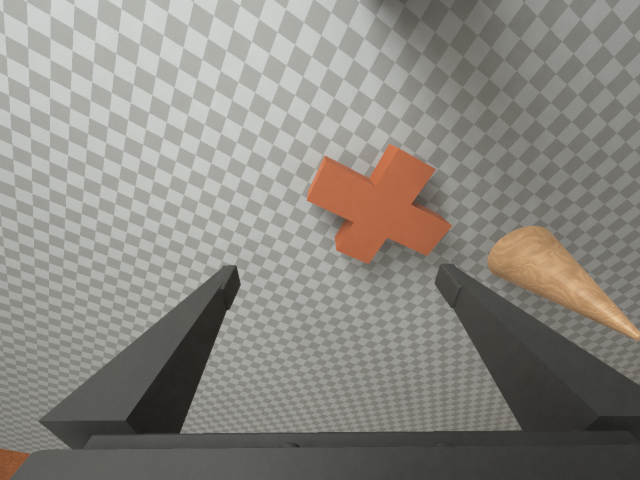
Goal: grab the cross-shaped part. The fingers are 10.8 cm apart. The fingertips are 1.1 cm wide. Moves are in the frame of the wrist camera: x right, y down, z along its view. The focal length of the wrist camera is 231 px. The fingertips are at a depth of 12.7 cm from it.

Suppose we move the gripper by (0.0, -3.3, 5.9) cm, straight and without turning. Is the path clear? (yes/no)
no

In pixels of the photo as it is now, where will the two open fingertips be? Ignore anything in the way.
(264, 223) and (399, 222)

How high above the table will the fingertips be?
0.6 cm
